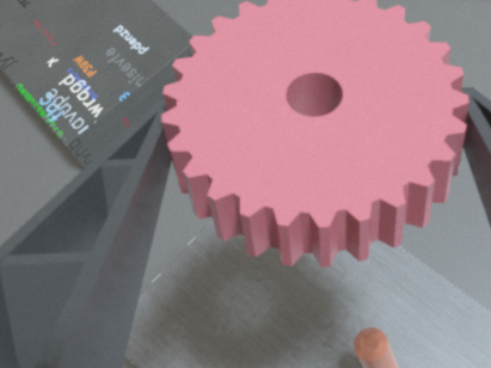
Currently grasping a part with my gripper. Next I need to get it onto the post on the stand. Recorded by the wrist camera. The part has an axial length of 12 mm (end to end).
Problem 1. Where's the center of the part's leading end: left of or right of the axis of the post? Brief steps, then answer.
Bottom at [316, 138], post at [369, 341]
Gap along the axis ≈ 94.6 mm
Pushed straight on, it lands at [388, 324]
Its miss has a component of 23.7 px right
Scale that way ≈ 3.87 px/mm
Offset = 23.7 / 3.87 = 6.1 mm
Final answer: Right

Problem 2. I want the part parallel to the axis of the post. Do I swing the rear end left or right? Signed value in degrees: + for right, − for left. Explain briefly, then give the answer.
Bottom at [316, 138]
10 mm back along its center line: [314, 102]
If it were straight, that would be at [304, 107]
The difference has a component of 11.3 px right
At about 6.04 px/mm, that's 11.3 / 6.04 = 1.9 mm
Its rear end leans asin(1.9 / 10) = 11° that way, so its bottom points left
Final answer: -11

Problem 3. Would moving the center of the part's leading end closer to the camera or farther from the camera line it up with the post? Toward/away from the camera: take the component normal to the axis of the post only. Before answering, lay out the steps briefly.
Bottom at [316, 138], post at [369, 341]
Gap along the axis ≈ 94.6 mm
Pushed straight on, it lands at [388, 324]
Its miss has a component of 8.3 px farther from the camera
Scale that way ≈ 3.77 px/mm
Offset = 8.3 / 3.77 = 2.2 mm
Final answer: Closer
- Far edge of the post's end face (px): [366, 333]
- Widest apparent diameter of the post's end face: 19 px
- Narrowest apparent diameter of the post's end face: 18 px
